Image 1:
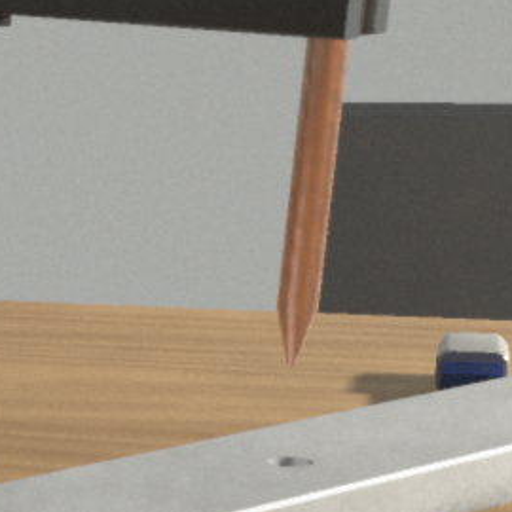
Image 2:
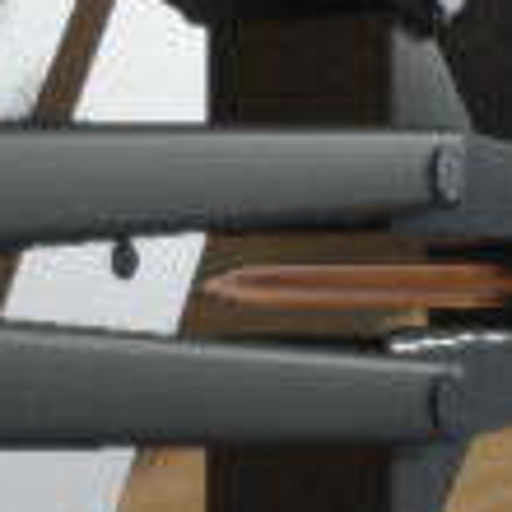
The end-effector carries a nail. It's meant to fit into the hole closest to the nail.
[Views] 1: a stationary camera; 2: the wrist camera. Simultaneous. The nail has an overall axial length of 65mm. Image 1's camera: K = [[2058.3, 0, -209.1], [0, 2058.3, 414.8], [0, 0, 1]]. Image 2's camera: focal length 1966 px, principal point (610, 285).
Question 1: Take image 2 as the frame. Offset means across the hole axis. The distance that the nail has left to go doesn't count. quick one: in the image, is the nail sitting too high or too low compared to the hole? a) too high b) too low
b
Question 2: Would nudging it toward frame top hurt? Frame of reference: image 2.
No
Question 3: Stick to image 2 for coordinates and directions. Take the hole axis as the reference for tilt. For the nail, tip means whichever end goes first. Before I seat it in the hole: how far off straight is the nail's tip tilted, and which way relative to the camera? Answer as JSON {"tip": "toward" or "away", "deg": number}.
{"tip": "toward", "deg": 5}
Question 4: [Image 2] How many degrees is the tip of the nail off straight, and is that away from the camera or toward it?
5°, toward the camera
